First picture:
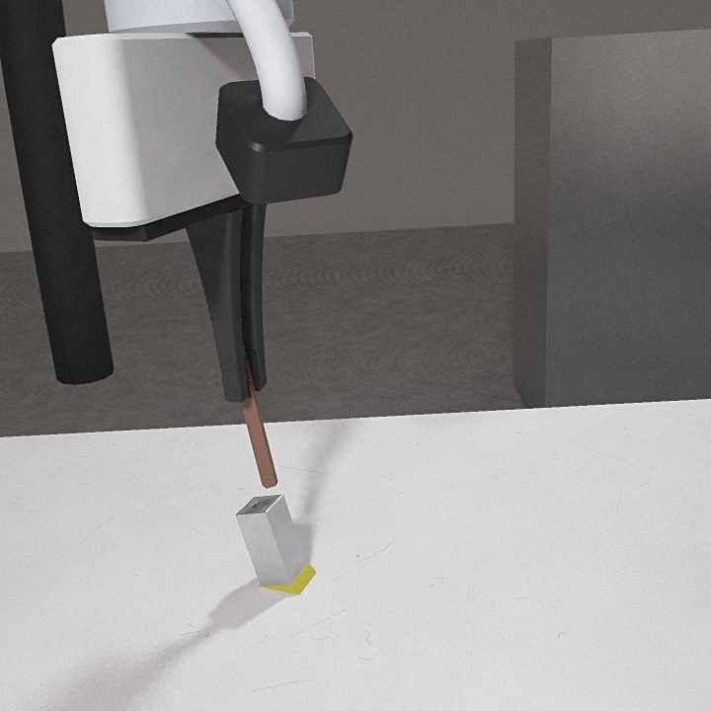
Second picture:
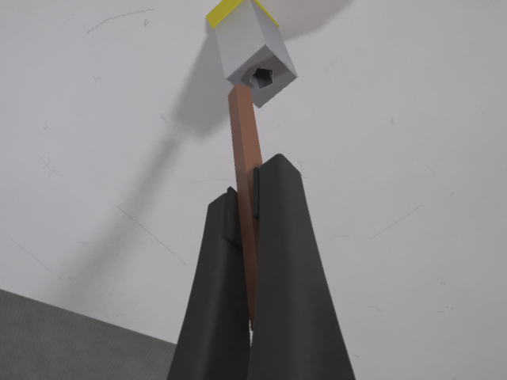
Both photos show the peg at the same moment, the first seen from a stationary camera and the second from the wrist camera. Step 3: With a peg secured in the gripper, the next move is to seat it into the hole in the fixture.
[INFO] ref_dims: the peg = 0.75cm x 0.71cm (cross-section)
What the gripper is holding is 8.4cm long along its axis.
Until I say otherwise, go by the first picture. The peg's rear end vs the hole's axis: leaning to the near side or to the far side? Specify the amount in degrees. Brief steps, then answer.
If it were straight, the peg would be seen about 70° from end-on
It's seen about 69° from end-on
Its rear end leans 70 - 69 = 1° to the near side, so its tip points to the far side
=> 1 degree to the near side
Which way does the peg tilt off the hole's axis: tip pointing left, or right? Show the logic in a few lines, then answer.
Tip at (270, 485)
30 mm back along its center line: (255, 424)
If it were straight, that would be at (250, 425)
The difference has a component of 5.0 px right
At about 2.25 px/mm, that's 5.0 / 2.25 = 2.2 mm
Its rear end leans asin(2.2 / 30) = 4° that way, so its tip points left
=> left
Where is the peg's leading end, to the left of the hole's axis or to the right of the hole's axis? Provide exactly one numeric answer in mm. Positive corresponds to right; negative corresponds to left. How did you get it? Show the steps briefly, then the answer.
Tip at (270, 485), hole at (259, 504)
Gap along the axis ≈ 5.7 mm
Pushed straight in, it lands at (274, 496)
Its miss has a component of 16.6 px right
Scale that way ≈ 2.22 px/mm
Offset = 16.6 / 2.22 = 7.5 mm
=> +7.5
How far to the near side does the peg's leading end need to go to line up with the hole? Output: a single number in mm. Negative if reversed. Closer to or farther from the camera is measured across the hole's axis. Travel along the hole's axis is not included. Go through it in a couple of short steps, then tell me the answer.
The first picture: tip at (270, 485), hole at (259, 504)
The second picture: tip at (240, 93), hole at (262, 78)
Let g be the gap along the axis, d the offset away from the first picture's camera, and s the offset to the right in the first picture
s ≈ 7.5 mm
In the first picture it looks 6.3 mm out along the axis: 0.93 g + 0.36 d = 6.3
In the second picture it looks 2.2 mm out along the axis: 0.54 g + 0.74 d - 0.4 s = 2.2
Solving: g = 5.7 mm, d = 2.9 mm
=> +2.9
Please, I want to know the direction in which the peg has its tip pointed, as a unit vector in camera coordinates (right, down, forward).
[0.21, 0.95, 0.25]
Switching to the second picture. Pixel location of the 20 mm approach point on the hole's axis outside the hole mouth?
(274, 114)
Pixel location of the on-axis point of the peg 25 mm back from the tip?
(246, 140)
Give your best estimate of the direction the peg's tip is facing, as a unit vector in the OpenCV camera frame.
[-0.09, -0.66, 0.75]
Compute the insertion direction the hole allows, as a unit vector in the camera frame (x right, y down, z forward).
[-0.15, -0.68, 0.71]
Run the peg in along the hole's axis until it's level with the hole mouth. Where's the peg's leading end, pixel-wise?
(237, 84)
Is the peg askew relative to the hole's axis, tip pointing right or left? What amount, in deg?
3 degrees right
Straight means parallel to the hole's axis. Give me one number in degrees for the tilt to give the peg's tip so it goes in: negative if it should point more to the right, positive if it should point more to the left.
+3°
